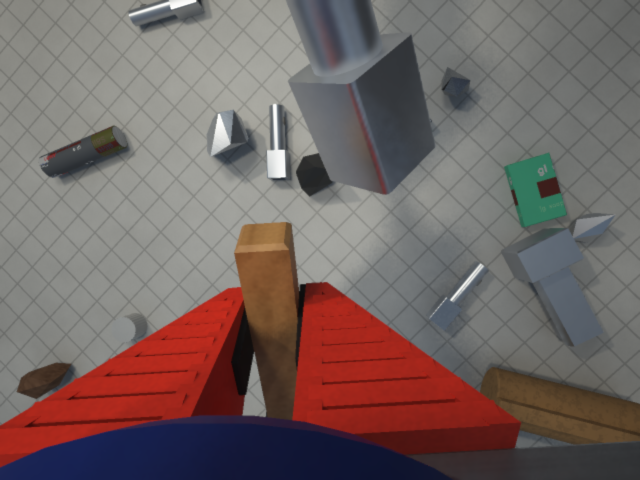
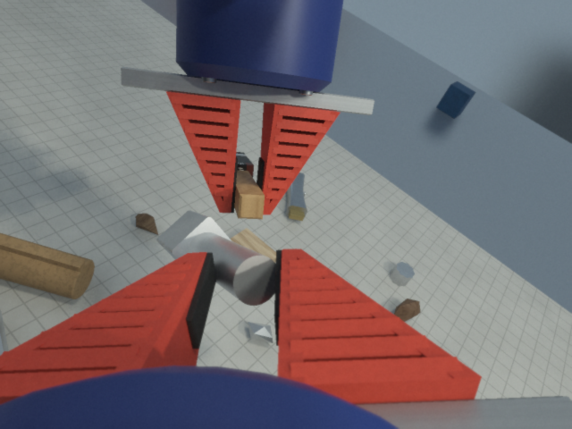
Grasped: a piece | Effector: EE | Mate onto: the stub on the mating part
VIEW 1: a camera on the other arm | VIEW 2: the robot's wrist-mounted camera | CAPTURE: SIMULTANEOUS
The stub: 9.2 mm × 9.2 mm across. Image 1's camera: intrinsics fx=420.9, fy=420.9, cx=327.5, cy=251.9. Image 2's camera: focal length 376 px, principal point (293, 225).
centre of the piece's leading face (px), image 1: (381, 163)
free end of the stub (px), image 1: (263, 233)
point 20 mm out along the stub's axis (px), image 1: (245, 117)
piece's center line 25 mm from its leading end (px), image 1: (337, 26)
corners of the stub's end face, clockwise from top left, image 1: (245, 224), (286, 221), (283, 243), (239, 245)
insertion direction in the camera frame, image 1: [0.05, 0.84, 0.53]
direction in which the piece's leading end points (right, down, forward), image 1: [0.35, 0.68, 0.64]
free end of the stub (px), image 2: (251, 207)
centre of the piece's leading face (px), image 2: (187, 239)
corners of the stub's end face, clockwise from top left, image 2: (242, 196), (262, 198), (260, 217), (240, 216)
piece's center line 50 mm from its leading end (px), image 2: (249, 276)
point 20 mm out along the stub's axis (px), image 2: (259, 223)
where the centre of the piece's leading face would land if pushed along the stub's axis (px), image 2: (188, 232)
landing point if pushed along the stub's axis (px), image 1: (381, 199)
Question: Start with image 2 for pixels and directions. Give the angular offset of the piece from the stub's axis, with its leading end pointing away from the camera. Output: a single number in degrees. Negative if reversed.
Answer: 6
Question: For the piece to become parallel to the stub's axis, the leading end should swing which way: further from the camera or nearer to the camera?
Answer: nearer
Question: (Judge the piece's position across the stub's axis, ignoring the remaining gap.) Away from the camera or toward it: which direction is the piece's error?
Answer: Away from the camera.
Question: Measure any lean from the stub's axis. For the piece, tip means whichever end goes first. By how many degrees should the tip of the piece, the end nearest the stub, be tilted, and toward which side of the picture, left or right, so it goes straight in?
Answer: 19° to the right
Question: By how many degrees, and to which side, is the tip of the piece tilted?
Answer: 19° to the left
